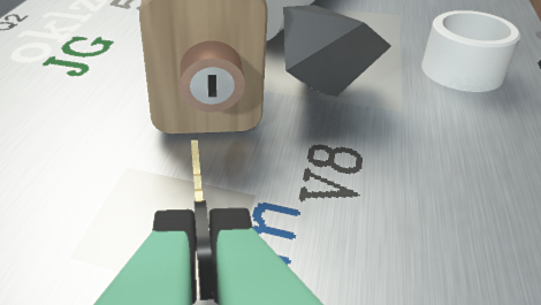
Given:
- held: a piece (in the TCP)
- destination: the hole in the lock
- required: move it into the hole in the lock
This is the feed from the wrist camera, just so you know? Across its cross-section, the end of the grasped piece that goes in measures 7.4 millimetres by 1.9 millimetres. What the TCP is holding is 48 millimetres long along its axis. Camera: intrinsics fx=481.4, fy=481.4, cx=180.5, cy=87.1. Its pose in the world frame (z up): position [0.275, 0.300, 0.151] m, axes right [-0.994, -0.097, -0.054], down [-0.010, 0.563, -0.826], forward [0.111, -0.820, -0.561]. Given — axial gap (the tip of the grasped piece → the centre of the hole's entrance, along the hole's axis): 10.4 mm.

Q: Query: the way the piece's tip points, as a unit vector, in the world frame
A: [0.13, -0.99, 0.00]
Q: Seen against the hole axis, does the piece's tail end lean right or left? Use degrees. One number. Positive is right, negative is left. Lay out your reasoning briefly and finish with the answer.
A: Tip at [194, 142]
30 mm back along its center line: [200, 221]
If it were straight, that would be at [196, 221]
The difference has a component of 4.5 px right
At about 4.02 px/mm, that's 4.5 / 4.02 = 1.1 mm
Its tail end leans asin(1.1 / 30) = 2° that way, so its tip points left
Answer: 2
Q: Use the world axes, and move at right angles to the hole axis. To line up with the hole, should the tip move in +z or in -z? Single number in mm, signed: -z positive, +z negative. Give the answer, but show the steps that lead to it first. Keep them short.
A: Move right ≈ 6.3 mm, along [-1.00, -0.09, 0.01]
Move away from the camera ≈ -13.1 mm, along [-0.01, 0.00, -1.00]
z: 6.3 × 0.01 + -13.1 × -1.0 = 13.2 mm
Answer: -13.2
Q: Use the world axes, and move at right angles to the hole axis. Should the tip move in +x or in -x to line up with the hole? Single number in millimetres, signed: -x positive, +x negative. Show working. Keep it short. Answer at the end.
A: Move right ≈ 6.3 mm, along [-1.00, -0.09, 0.01]
Move away from the camera ≈ -13.1 mm, along [-0.01, 0.00, -1.00]
x: 6.3 × -1.0 + -13.1 × -0.01 = -6.2 mm
Answer: 6.2
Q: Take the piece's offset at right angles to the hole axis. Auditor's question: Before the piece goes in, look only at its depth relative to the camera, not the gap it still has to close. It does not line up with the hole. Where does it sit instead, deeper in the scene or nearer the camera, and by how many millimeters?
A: Deeper in the scene, 13.1 mm
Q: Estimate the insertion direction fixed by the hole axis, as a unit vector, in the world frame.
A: [0.09, -1.00, 0.00]
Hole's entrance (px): [212, 86]
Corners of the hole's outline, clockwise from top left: [207, 74], [216, 74], [216, 96], [208, 97]
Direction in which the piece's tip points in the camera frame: [-0.03, -0.56, 0.83]
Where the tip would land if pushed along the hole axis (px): [193, 121]
